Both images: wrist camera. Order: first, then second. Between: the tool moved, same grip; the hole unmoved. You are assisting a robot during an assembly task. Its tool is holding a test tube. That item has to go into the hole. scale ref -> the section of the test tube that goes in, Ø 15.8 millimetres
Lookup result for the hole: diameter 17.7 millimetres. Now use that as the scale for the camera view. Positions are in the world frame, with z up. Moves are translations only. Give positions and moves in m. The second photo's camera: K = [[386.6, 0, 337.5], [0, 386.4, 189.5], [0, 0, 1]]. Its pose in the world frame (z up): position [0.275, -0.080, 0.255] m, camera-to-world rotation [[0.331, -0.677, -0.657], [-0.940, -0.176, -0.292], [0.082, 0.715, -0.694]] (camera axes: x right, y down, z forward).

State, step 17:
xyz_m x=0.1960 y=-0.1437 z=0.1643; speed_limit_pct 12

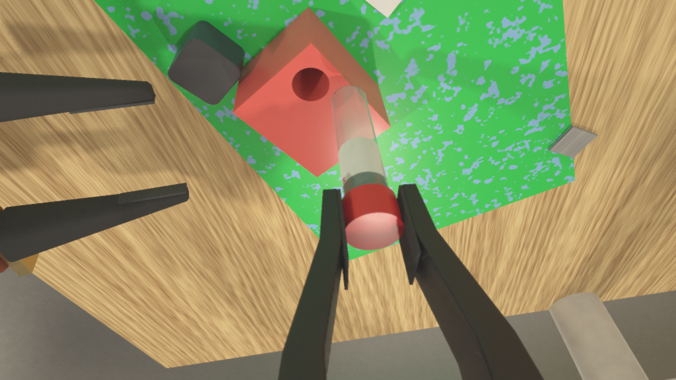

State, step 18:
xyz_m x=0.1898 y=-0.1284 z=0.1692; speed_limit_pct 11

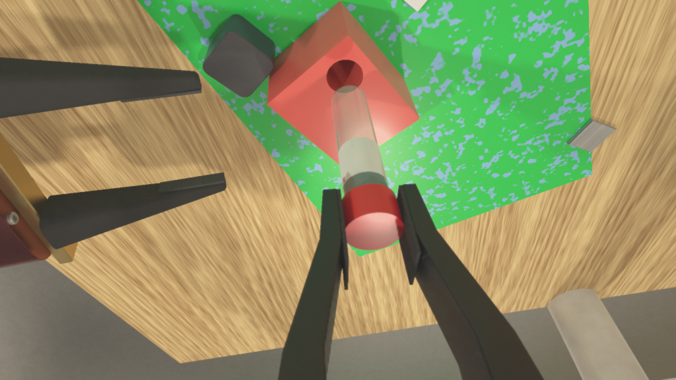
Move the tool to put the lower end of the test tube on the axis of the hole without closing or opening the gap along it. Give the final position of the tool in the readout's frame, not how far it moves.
x=0.1907 y=-0.1281 z=0.1692
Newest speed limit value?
11%
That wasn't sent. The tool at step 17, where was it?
x=0.1960 y=-0.1437 z=0.1643
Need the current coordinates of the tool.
x=0.1898 y=-0.1284 z=0.1692
